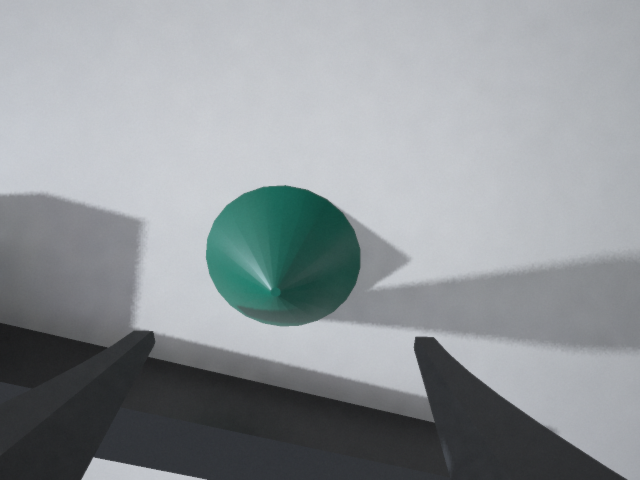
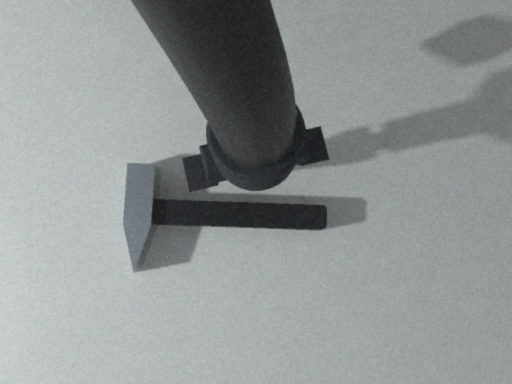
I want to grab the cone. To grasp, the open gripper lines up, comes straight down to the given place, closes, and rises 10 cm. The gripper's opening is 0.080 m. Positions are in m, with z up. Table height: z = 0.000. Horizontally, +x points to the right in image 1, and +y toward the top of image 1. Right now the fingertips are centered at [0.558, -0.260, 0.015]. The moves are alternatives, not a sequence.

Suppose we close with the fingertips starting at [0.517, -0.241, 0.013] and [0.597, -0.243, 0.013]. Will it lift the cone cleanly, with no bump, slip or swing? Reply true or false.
false

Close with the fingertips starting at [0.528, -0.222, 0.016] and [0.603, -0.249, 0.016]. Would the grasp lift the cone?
No

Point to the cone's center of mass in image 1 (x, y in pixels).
[281, 268]

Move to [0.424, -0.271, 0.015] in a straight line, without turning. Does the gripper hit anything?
Yes

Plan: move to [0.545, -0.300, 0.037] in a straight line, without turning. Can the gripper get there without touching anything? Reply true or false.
true

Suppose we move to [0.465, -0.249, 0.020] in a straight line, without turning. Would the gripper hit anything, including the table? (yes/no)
yes

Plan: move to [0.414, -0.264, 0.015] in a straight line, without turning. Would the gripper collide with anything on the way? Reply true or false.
true
